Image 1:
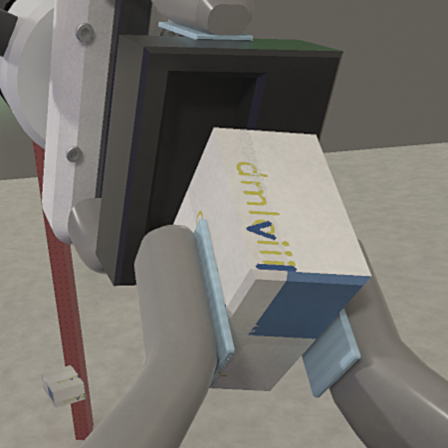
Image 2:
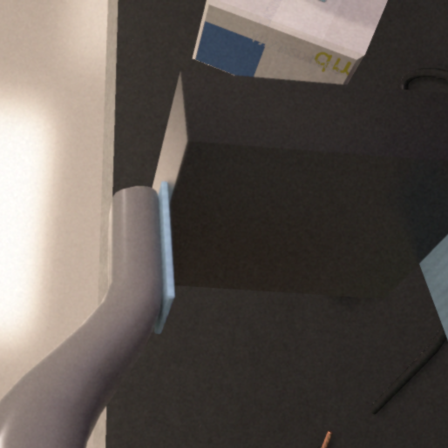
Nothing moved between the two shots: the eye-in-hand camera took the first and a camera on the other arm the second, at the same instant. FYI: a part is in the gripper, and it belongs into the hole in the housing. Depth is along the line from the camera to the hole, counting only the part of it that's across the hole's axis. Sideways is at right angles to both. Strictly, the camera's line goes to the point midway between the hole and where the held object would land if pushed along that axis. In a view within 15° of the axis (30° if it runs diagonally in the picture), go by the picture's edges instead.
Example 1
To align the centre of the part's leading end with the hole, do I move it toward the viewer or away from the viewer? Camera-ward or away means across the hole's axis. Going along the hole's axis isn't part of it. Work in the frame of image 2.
away
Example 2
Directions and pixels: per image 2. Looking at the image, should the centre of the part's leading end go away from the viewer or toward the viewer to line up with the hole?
away
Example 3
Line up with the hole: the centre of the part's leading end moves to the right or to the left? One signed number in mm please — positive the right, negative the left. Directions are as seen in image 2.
-1.6
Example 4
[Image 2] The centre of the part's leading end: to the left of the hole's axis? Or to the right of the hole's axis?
right
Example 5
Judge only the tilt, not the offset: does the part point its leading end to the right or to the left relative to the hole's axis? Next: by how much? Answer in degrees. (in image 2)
left, 26°
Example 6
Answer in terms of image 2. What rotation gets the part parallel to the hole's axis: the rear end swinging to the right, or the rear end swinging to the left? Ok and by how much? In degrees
left, 26°
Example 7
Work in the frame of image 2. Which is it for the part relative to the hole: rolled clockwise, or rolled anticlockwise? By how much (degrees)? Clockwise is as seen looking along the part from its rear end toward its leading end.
0°
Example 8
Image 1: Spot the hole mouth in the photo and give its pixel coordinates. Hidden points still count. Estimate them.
x=201, y=163
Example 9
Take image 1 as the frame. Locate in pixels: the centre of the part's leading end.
x=227, y=199
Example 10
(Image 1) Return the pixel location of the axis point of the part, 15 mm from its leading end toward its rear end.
x=246, y=275
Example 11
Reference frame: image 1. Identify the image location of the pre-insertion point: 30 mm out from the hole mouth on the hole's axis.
x=282, y=227
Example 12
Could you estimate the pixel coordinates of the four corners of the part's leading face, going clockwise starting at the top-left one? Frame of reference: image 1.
x=216, y=128, x=306, y=135, x=236, y=256, x=164, y=251
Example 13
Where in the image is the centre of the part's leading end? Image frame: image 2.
x=269, y=59
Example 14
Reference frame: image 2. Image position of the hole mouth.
x=280, y=142
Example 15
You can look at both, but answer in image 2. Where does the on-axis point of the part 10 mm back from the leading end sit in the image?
x=286, y=28
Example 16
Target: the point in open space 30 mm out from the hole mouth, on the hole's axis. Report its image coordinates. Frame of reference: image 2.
x=255, y=39
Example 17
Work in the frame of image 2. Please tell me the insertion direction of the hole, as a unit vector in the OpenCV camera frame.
[-0.02, 0.81, -0.59]
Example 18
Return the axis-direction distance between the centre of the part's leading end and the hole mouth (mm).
18.7 mm
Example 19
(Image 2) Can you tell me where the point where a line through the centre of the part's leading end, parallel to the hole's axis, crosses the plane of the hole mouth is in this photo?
x=286, y=128
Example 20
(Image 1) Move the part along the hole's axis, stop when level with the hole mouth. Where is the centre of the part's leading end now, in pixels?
x=184, y=163
